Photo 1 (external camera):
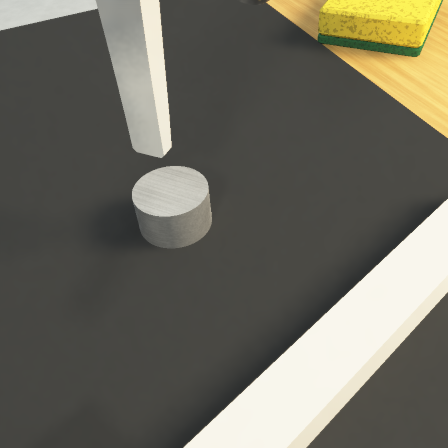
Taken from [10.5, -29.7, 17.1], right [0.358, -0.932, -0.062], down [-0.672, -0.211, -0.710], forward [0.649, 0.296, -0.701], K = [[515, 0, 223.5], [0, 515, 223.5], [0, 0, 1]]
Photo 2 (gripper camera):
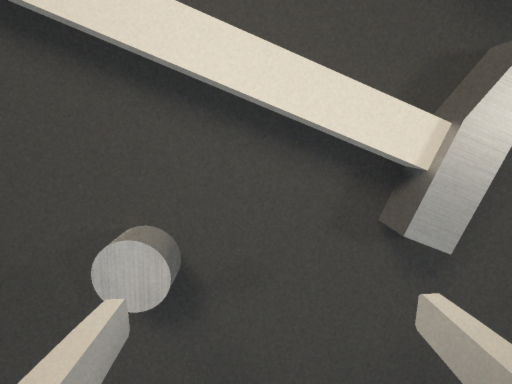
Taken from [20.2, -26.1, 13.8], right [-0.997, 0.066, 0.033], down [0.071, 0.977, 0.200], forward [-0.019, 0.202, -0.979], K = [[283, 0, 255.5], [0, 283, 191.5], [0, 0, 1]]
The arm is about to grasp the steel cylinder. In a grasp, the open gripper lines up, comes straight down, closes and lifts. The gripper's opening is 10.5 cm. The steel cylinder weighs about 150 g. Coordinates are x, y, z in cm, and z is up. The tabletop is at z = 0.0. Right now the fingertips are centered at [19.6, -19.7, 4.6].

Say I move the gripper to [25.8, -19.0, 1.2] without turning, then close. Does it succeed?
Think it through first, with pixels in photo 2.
Open fingertips: [28, 293] and [249, 289]
Their height above the table: 1.2 cm
Way in: clear.
The fingers overlap it by 0.8 cm from their tips.
Width at the pads: 3.3 cm
Once gripped, the pads press on it about 15° from head-on.
Weight: about 150 g
Center of mass: [139, 267], 1.1 cm horizontally from the middle of where it's gripped
The pads can hold that.
Answer: Yes.

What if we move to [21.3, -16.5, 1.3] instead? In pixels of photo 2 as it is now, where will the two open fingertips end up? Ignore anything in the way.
[131, 332] and [342, 327]

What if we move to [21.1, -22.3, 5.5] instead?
[56, 259] and [392, 255]

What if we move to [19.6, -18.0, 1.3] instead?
[161, 302] and [375, 298]
